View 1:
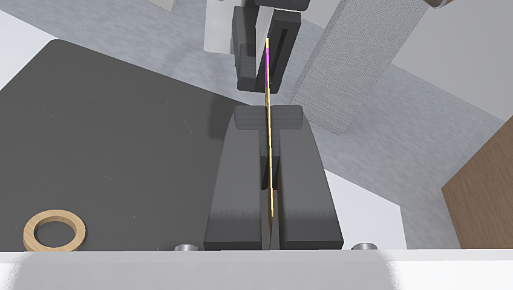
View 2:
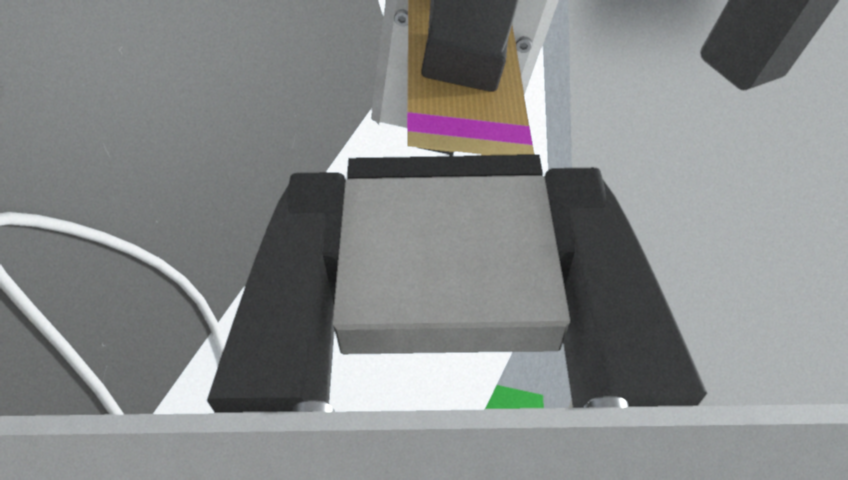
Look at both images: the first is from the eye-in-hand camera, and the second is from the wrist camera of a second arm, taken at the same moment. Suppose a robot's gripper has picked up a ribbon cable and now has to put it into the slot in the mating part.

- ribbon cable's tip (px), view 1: (266, 68)
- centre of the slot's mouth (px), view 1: (276, 58)
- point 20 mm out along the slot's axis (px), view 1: (278, 103)
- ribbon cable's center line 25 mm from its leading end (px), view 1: (268, 131)
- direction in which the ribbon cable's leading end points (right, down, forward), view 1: [0.00, -0.86, 0.51]
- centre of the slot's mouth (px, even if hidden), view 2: (443, 172)
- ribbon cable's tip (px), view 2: (472, 152)
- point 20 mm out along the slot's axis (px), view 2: (440, 104)
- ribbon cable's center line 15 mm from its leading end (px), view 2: (468, 105)
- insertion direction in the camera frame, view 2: [0.01, 0.78, -0.63]
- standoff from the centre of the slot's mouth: 10.6 mm
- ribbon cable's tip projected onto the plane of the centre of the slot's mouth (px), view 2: (475, 190)
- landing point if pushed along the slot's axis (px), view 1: (265, 44)
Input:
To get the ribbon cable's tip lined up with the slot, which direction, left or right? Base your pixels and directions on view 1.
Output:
right
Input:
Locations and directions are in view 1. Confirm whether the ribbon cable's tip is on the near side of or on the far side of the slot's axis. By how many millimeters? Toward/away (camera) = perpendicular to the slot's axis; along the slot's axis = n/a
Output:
7.2 mm to the near side
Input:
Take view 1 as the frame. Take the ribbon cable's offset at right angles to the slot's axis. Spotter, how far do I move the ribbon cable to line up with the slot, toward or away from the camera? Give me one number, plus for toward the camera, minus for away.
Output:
-7.2 mm
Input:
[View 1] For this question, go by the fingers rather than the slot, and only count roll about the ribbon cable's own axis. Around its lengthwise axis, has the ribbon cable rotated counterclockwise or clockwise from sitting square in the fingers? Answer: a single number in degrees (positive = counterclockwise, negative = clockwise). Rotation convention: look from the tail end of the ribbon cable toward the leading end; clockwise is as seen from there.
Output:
0
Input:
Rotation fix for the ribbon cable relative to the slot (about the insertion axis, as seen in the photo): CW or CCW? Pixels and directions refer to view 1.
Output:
CW
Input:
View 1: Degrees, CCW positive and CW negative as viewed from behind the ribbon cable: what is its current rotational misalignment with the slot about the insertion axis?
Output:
10°
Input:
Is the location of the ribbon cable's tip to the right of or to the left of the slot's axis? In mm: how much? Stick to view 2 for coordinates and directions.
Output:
5.8 mm right
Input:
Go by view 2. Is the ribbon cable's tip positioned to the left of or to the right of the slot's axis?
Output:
right
